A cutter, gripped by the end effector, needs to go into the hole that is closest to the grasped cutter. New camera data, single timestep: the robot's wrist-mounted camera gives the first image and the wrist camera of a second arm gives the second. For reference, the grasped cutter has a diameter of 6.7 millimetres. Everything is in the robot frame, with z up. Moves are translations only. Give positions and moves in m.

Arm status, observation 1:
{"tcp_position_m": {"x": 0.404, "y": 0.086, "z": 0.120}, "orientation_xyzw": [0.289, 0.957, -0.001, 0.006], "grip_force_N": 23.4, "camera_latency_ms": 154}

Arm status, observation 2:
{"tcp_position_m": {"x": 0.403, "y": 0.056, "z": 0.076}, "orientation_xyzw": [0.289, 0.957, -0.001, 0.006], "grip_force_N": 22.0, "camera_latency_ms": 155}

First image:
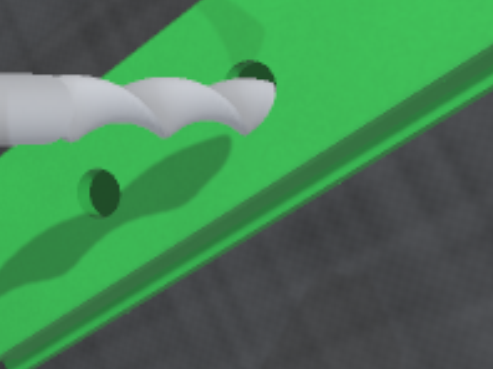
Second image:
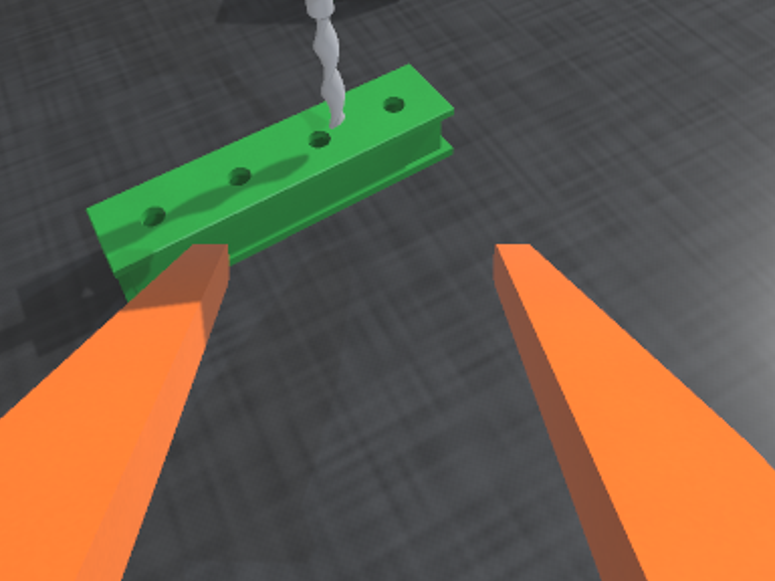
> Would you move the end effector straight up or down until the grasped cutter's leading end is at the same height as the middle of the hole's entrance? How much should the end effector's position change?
{"x": 0.000, "y": 0.000, "z": -0.010}
